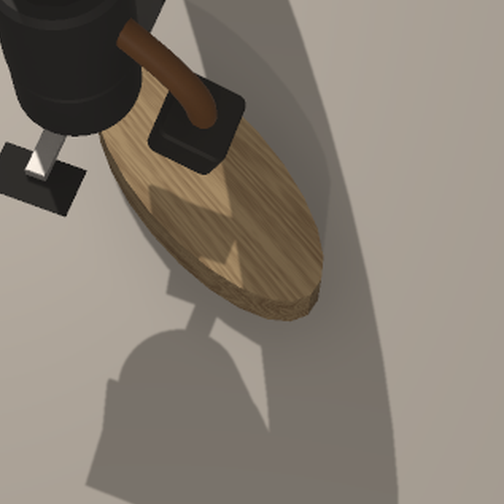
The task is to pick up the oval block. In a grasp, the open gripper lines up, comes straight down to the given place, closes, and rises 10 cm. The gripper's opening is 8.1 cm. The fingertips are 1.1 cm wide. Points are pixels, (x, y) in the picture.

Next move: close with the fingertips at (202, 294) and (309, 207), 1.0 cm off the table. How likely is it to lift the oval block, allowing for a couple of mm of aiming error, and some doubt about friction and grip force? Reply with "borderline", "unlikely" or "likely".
likely
